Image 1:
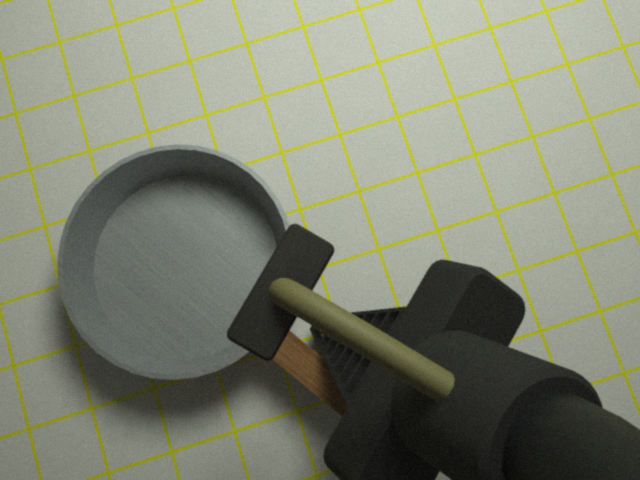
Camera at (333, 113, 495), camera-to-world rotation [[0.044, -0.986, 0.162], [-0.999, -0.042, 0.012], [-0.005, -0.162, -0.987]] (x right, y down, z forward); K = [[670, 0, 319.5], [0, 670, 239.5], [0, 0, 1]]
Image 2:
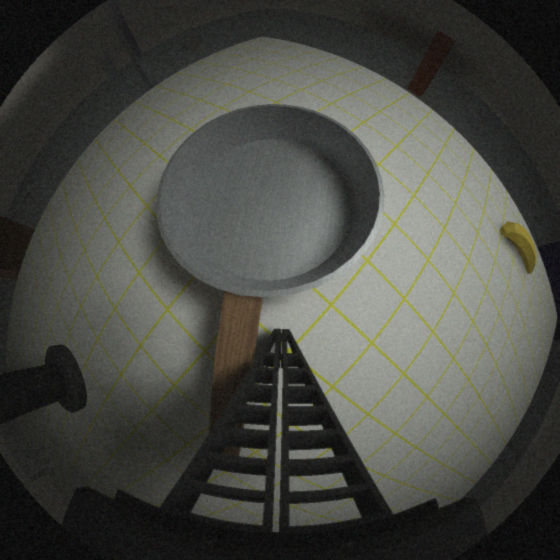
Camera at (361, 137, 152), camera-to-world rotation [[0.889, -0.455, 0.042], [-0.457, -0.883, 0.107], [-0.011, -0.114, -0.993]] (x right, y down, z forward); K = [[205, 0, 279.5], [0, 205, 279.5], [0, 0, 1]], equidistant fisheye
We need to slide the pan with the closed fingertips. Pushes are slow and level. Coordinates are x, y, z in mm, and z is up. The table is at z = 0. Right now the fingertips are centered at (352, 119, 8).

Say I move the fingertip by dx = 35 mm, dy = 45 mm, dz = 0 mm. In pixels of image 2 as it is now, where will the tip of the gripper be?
(295, 253)

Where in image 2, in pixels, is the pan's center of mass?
(266, 201)

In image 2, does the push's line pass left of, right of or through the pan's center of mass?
Right of it

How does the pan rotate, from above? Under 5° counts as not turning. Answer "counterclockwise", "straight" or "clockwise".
counterclockwise

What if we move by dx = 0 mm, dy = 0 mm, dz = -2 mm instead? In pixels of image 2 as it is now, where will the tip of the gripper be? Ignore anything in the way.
(281, 331)
